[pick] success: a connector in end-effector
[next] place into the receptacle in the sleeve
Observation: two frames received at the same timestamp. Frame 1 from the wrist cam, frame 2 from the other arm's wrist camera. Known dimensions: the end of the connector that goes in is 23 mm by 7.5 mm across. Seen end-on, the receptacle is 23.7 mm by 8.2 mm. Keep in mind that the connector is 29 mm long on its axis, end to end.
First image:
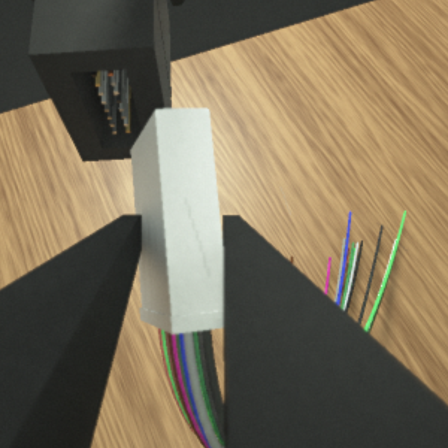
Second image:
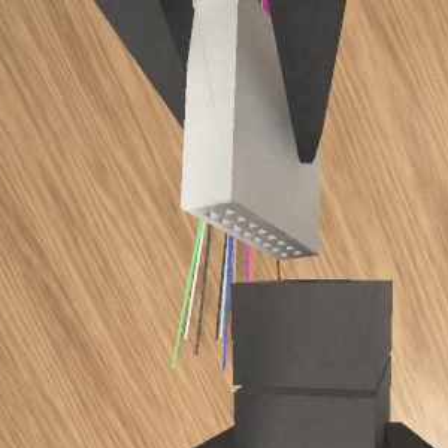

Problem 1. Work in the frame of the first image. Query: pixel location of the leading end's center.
x=165, y=130
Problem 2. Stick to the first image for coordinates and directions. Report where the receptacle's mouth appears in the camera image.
x=112, y=113
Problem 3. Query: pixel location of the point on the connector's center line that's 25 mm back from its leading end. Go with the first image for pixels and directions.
x=178, y=295
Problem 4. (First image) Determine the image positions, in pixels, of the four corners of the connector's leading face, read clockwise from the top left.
x=154, y=108, x=209, y=107, x=172, y=147, x=130, y=148
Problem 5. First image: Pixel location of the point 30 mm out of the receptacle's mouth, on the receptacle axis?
x=107, y=293
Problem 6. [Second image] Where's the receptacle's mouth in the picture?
x=327, y=281
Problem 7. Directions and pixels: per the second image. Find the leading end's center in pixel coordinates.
x=258, y=235
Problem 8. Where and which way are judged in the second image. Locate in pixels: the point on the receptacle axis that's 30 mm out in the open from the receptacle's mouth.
x=327, y=64
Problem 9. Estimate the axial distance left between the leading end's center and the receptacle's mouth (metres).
0.0063 m
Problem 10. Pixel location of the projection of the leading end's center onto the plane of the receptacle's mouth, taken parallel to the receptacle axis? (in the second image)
x=259, y=281
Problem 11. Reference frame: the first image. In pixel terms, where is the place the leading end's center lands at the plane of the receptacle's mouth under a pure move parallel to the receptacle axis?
x=164, y=96
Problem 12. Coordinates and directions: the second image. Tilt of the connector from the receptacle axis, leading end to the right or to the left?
left
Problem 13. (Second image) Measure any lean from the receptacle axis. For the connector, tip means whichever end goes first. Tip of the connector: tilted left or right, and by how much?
Left by 2°
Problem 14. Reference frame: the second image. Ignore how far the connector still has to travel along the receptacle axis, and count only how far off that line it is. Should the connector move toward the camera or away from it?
away
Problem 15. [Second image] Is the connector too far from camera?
No
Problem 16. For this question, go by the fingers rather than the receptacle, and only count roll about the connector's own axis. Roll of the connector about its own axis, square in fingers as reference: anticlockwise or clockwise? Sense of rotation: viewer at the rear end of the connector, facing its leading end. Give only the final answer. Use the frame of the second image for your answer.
clockwise
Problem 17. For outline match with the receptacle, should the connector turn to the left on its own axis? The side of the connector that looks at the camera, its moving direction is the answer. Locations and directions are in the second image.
no
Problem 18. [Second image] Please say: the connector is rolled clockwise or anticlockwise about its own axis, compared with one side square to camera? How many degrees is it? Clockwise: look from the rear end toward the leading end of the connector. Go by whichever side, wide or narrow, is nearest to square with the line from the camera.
clockwise, 34°
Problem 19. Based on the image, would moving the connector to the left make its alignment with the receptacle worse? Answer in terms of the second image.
Yes
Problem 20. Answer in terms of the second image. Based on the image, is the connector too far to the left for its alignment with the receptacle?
Yes
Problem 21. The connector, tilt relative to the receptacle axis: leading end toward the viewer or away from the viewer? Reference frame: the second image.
toward
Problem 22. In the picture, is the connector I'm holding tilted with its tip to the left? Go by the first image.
Yes
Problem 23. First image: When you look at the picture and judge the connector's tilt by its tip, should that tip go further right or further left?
The tip should go further right.
